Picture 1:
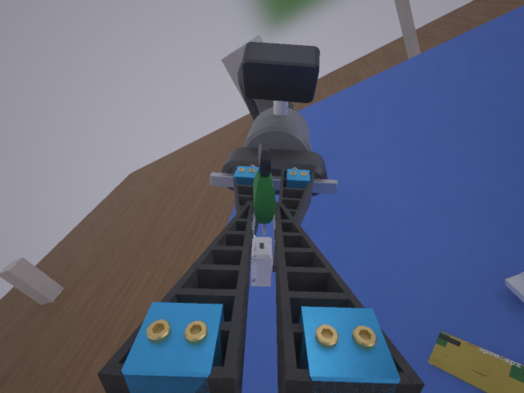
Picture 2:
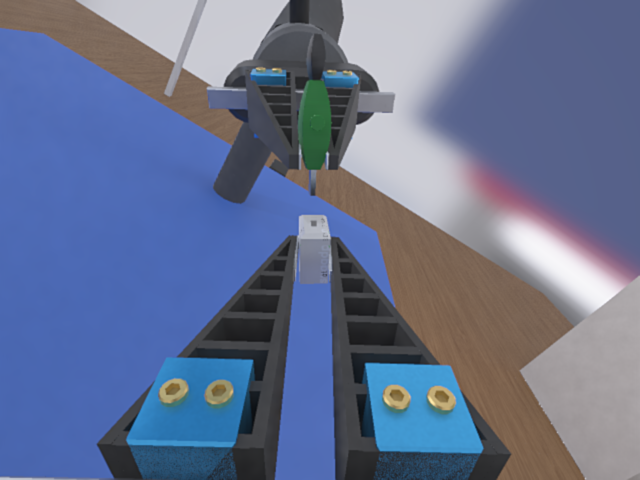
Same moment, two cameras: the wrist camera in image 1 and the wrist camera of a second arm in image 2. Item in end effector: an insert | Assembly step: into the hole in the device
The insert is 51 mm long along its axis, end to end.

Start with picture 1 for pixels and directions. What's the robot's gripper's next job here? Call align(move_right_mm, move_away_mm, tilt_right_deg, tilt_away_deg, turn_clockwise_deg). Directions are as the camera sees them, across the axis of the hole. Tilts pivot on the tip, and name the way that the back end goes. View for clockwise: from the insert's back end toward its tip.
align(-1.0, 1.8, 1, 12, 5)
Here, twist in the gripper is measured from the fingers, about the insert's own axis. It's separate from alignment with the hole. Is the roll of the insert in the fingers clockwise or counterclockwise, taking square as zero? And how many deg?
Hard to tell from this view: probably between 28° clockwise and 12° counterclockwise. I'd look again from closer, or from another side.
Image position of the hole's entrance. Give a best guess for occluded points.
(261, 245)
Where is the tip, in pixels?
(264, 231)
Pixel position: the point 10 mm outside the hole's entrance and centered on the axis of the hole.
(262, 230)
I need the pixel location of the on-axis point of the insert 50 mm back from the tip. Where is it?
(264, 148)
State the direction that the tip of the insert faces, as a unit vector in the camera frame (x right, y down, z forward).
[0.00, 0.74, 0.68]
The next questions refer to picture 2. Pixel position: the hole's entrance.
(314, 223)
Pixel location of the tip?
(311, 194)
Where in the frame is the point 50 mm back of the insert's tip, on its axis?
(316, 38)
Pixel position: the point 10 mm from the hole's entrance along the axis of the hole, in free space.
(314, 199)
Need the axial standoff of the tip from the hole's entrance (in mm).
11 mm
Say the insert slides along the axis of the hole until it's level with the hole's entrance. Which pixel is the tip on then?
(311, 221)
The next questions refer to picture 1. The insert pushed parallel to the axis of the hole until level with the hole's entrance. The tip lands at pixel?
(263, 247)
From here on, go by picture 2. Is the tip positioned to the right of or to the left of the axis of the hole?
left
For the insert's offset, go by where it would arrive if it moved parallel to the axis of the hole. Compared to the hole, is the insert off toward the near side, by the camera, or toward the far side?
Toward the far side, 2 mm.
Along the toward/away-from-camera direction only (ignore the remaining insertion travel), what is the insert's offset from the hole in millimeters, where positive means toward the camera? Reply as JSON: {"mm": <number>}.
{"mm": -2}
